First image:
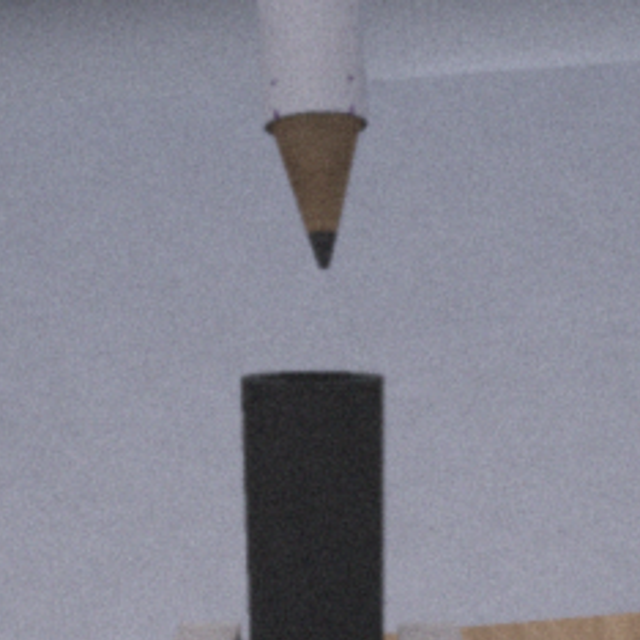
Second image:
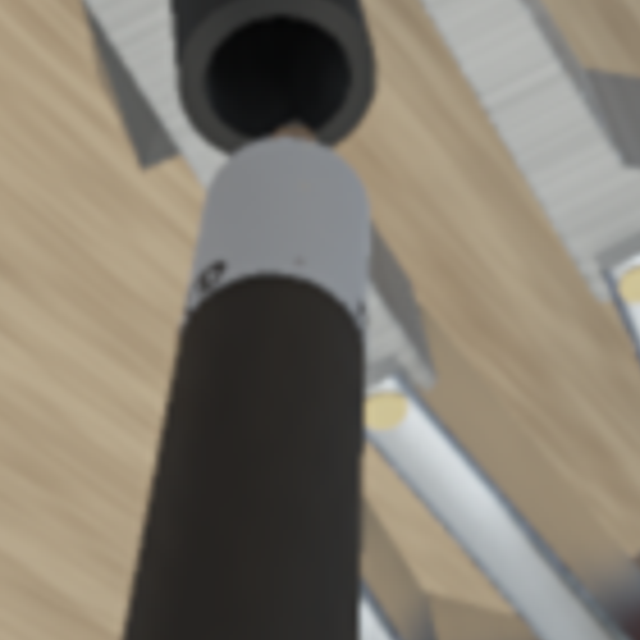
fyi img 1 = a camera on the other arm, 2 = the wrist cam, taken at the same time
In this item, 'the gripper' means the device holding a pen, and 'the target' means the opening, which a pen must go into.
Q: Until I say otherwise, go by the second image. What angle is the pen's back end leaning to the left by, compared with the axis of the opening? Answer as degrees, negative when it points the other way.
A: 6

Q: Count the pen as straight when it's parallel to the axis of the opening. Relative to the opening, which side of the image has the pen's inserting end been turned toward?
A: Right

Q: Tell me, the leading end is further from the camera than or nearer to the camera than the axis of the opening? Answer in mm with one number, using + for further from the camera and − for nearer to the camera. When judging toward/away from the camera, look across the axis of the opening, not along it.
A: -2.0

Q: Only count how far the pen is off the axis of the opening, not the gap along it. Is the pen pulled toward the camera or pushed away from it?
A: pulled

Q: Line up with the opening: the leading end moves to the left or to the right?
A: Left

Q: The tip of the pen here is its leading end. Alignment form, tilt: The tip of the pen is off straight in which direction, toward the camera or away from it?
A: The tip is off straight by 9° away from the camera.

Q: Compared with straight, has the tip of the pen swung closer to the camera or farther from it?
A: farther
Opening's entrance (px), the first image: [312, 376]
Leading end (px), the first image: [324, 268]
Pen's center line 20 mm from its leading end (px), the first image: [312, 55]
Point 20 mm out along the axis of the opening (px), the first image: [308, 161]
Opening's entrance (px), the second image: [278, 79]
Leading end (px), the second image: [295, 128]
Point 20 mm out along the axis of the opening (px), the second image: [304, 234]
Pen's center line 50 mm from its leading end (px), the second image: [250, 558]
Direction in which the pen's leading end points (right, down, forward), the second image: [-0.05, -0.36, 0.93]
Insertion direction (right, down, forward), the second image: [-0.17, -0.48, 0.86]
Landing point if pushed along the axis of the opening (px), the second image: [282, 54]
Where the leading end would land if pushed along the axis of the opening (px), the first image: [325, 375]
